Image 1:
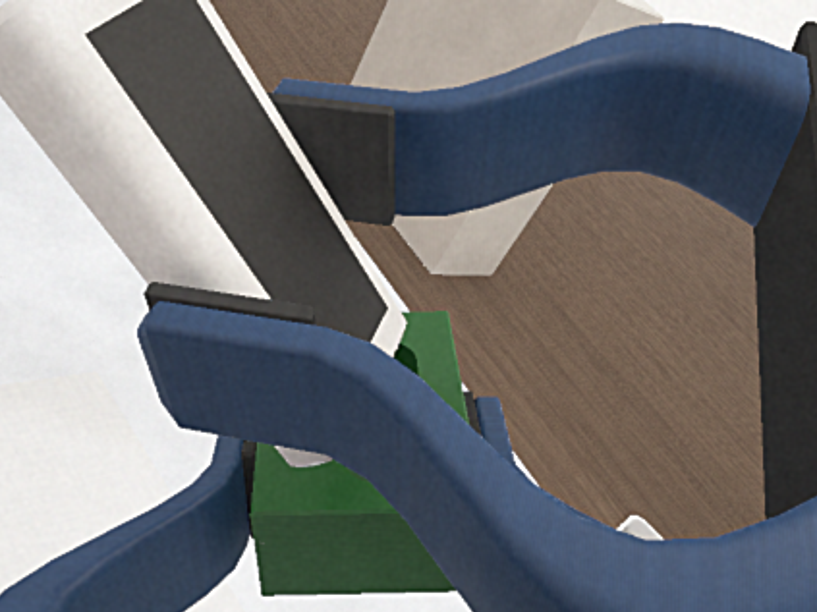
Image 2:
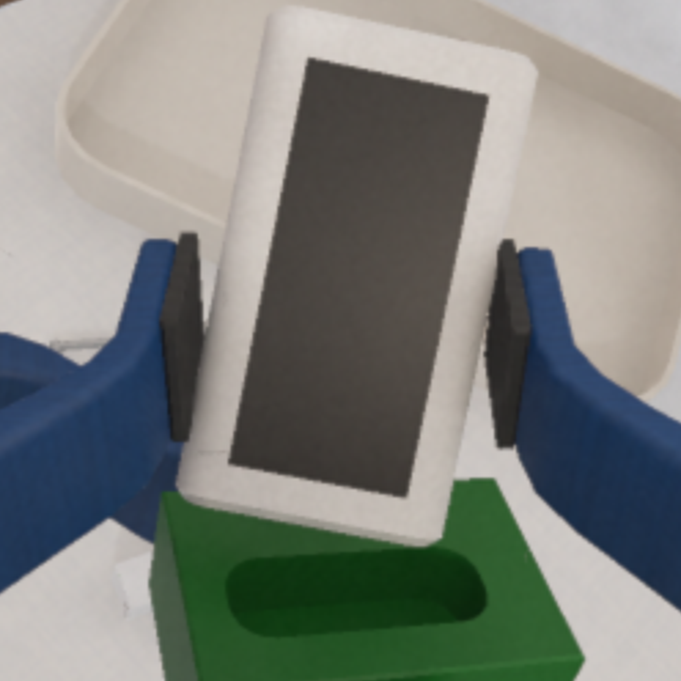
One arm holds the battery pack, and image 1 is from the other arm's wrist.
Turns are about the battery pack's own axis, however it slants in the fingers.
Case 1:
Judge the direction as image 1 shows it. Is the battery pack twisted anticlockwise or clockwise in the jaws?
Anticlockwise
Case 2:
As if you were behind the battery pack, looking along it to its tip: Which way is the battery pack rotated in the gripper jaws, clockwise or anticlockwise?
Anticlockwise
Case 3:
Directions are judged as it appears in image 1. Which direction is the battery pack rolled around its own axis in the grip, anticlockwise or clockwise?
Anticlockwise
